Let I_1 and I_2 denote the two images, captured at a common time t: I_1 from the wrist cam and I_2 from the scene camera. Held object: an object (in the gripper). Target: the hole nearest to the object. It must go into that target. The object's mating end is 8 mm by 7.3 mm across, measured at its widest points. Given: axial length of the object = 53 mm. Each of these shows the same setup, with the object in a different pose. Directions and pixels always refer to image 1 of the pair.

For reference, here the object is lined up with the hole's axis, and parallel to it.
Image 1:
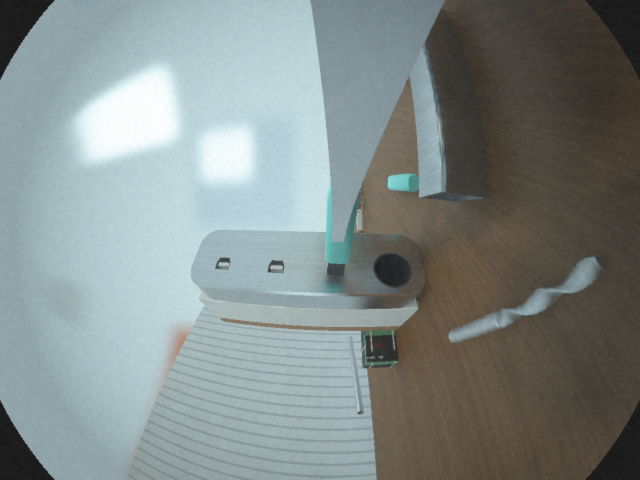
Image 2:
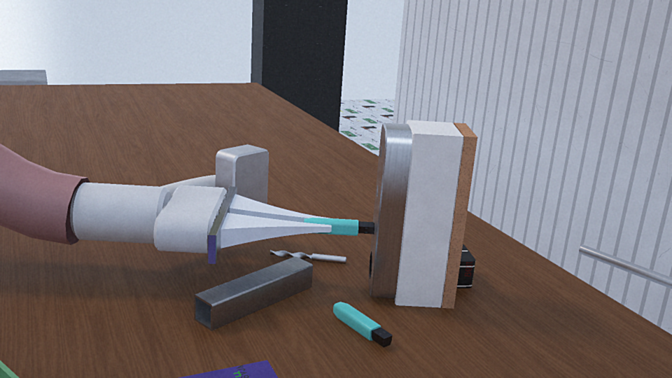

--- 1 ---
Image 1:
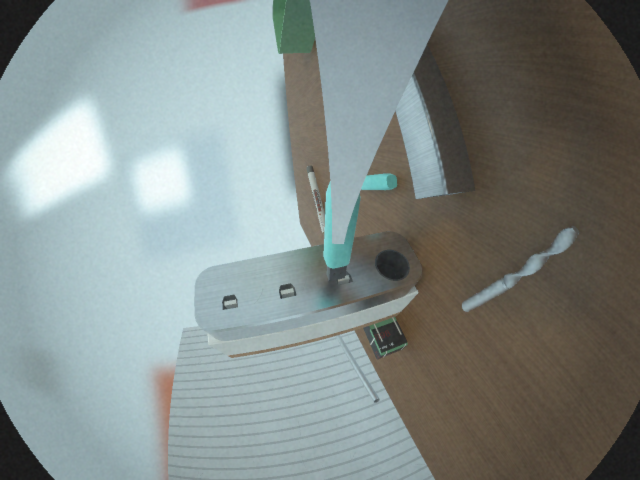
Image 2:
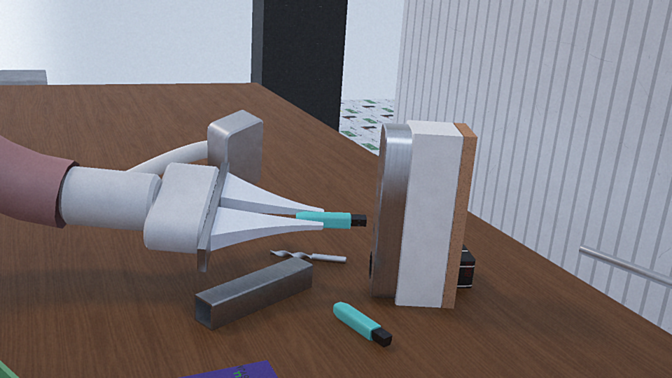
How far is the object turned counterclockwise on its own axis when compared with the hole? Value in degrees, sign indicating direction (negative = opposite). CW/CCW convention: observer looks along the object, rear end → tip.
-1.1

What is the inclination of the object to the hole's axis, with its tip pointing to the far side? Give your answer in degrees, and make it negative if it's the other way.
-4.0

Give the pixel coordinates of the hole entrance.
(343, 277)

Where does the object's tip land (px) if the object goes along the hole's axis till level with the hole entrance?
(333, 280)

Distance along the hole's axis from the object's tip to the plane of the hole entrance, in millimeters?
6.5 mm

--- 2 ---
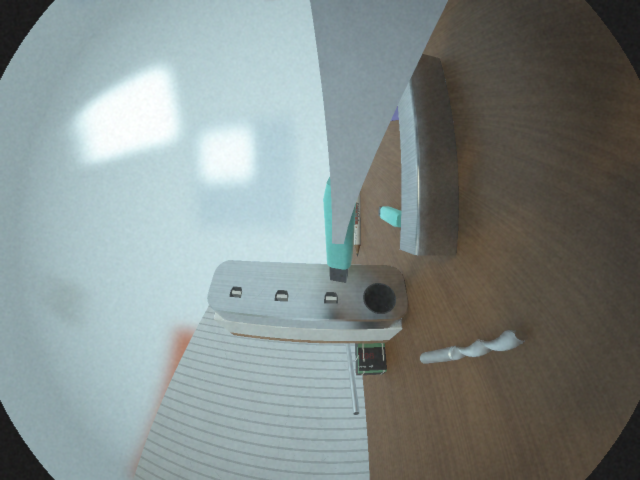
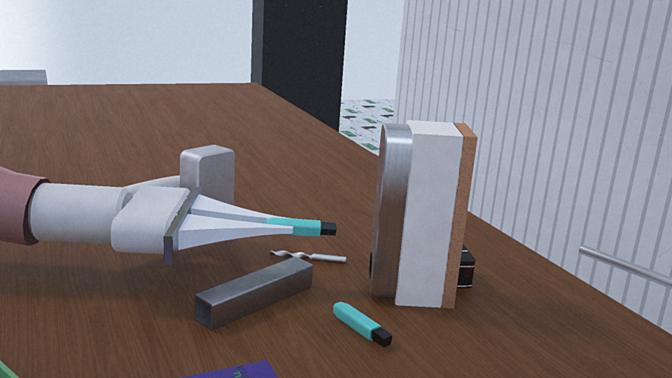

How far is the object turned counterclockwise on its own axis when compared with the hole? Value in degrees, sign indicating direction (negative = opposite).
-12.9

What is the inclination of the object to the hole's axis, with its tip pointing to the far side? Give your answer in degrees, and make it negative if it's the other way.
-5.8

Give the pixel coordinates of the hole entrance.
(331, 297)

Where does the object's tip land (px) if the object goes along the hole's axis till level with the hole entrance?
(335, 298)

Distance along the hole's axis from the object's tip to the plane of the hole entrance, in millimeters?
28.7 mm

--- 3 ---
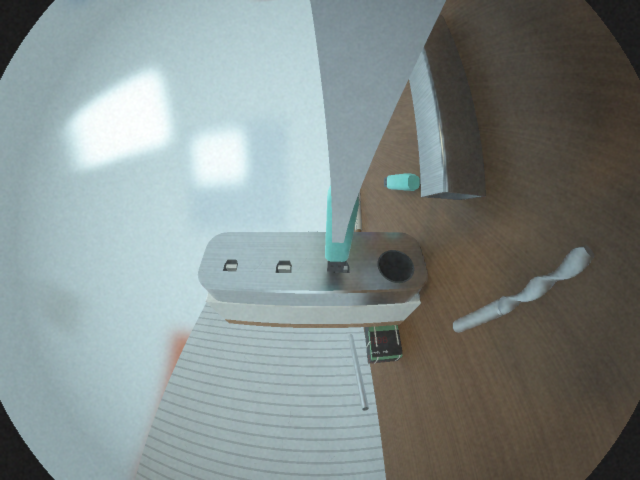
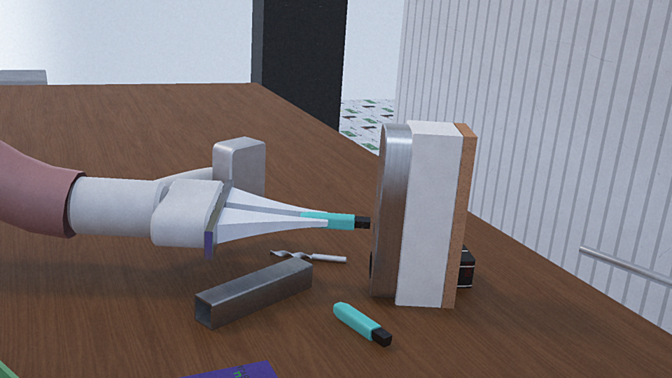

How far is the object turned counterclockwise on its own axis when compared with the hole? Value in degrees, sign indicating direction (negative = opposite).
-2.1

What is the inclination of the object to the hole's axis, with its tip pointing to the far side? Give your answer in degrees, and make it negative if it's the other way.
2.6

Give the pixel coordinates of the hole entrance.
(341, 266)

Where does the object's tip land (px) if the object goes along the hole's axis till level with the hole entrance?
(334, 268)

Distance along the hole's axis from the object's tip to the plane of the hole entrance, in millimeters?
3.1 mm
